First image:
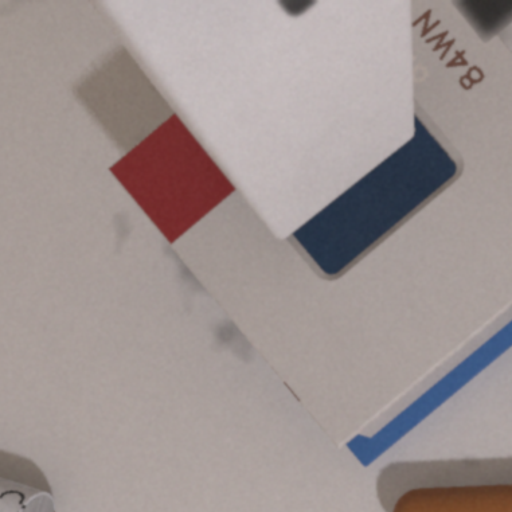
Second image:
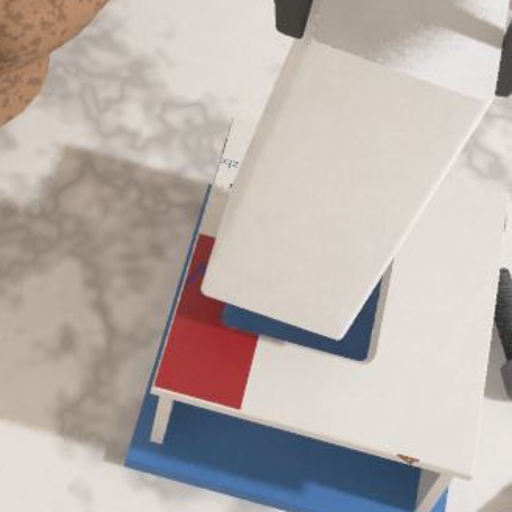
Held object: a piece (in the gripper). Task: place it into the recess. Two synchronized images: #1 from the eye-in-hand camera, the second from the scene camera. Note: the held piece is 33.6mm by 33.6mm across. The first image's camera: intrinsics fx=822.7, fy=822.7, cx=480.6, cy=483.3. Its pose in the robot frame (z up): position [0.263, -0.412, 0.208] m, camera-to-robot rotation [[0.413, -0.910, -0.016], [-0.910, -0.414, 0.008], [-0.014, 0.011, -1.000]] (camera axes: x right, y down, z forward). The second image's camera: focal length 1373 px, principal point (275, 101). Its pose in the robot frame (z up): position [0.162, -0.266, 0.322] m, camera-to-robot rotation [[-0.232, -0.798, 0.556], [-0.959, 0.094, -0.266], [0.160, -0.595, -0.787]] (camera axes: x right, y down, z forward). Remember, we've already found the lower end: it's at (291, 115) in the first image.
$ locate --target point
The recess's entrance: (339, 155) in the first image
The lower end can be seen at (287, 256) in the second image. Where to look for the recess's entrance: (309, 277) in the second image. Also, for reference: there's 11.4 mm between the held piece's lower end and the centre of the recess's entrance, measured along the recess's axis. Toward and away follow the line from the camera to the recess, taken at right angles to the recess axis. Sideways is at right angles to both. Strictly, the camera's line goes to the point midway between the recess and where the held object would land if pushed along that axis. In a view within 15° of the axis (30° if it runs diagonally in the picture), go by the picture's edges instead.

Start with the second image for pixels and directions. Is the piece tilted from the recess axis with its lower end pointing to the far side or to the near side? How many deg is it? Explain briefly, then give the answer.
Lower end at (287, 256)
50 mm back along its center line: (351, 130)
If it were straight, that would be at (328, 130)
The difference has a component of 8.2 px to the far side
At about 3.93 px/mm, that's 8.2 / 3.93 = 2.1 mm
Its back end leans asin(2.1 / 50) = 2° that way, so its lower end points to the near side
So: Near side, 2°
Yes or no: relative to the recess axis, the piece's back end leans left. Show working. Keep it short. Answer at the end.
Lower end at (287, 256)
50 mm back along its center line: (351, 130)
If it were straight, that would be at (328, 130)
The difference has a component of 22.1 px right
At about 4.97 px/mm, that's 22.1 / 4.97 = 4.4 mm
Its back end leans asin(4.4 / 50) = 5° that way, so its lower end points left
So: No
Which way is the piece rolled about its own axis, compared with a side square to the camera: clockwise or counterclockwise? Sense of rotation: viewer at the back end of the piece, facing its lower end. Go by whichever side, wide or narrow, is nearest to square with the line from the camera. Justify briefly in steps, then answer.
Across its lower end, its midline runs from (217, 232) to (355, 280)
Square to the camera, that would run from (222, 222) to (352, 290)
So it's rolled about 10° counterclockwise
So: Counterclockwise
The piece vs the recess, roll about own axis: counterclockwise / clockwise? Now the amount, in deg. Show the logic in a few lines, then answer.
Across its lower end, its midline runs from (217, 232) to (355, 280)
Matched to the recess, that would run from (217, 233) to (355, 279)
So it's rolled about 1° clockwise
So: Clockwise, 1°
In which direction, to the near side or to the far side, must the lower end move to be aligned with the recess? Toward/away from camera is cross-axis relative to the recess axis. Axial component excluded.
Far side
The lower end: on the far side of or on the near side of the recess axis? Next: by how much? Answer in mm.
Near side, 3.8 mm
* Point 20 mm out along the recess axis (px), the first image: (318, 112)
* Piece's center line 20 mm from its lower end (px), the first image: (272, 68)
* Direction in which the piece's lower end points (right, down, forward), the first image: [-0.07, -0.06, 1.00]
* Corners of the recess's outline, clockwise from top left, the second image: (254, 198), (391, 236), (367, 360), (221, 320)
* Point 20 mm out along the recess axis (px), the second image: (325, 233)
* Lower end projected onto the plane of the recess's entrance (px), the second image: (279, 280)
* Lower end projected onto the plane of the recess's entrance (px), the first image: (305, 140)
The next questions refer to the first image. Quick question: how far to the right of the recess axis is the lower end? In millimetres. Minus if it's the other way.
-4.6
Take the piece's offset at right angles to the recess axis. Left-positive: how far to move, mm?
-4.6 mm
